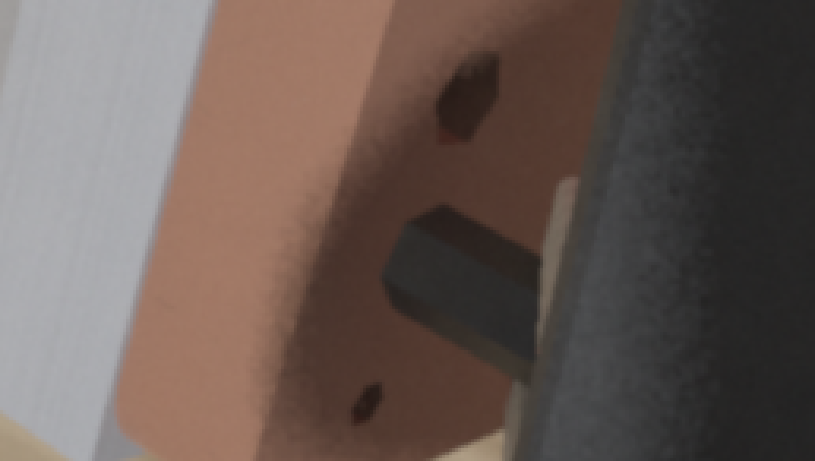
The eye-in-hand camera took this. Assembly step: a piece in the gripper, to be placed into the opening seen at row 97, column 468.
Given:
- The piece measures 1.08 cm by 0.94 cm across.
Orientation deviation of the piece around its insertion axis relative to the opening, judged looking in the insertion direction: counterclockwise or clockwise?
counterclockwise
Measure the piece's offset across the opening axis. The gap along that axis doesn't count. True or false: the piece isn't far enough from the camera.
True
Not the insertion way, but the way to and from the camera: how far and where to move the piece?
7.5 mm farther from the camera
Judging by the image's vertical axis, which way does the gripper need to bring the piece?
Up
